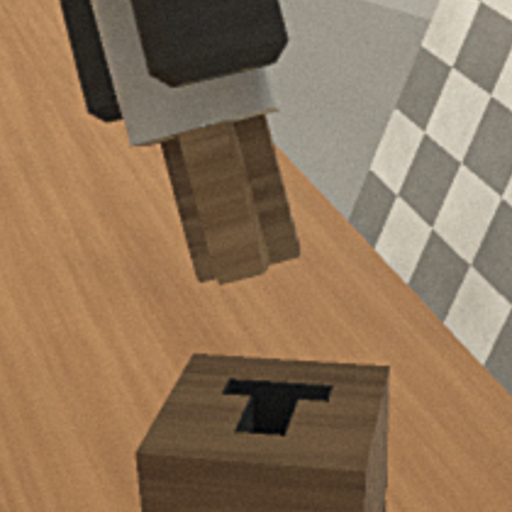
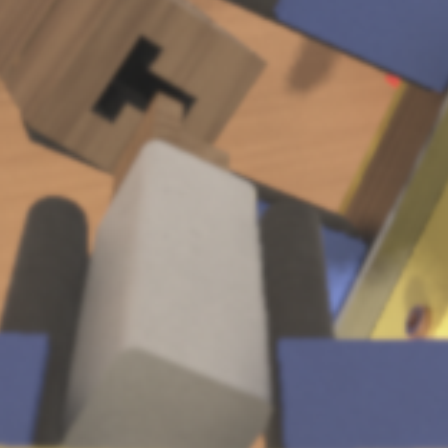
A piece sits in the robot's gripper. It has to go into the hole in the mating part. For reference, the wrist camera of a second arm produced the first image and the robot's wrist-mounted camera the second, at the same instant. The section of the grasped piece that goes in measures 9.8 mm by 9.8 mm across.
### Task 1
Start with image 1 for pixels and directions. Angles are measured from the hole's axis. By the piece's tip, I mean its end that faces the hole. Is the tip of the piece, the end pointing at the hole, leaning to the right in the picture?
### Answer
Yes

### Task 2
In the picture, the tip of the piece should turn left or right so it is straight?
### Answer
left

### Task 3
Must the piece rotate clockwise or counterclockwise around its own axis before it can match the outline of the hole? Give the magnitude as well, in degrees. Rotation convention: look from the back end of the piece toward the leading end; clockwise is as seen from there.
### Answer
Clockwise, 9°

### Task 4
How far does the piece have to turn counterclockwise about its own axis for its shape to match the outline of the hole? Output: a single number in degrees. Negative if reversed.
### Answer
-9

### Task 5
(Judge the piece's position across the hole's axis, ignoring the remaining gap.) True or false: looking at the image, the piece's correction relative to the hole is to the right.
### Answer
True

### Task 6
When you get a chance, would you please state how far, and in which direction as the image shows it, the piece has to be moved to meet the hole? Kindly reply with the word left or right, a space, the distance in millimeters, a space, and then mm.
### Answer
right 1.8 mm

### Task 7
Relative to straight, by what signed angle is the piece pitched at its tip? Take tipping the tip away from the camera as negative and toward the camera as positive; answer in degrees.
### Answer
+16°

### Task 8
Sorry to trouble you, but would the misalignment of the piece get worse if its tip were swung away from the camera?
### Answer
No
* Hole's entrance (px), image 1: (270, 406)
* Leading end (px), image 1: (247, 273)
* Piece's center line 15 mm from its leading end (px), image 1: (203, 109)
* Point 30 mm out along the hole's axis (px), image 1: (263, 89)
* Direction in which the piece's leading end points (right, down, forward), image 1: [0.25, 0.96, 0.13]
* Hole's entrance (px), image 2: (151, 94)
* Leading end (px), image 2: (178, 148)
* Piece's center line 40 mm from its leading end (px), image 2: (164, 385)
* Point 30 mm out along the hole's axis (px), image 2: (247, 195)
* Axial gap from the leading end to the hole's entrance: 13.3 mm
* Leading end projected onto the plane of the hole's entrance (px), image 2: (141, 107)
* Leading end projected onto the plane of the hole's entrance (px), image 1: (251, 405)
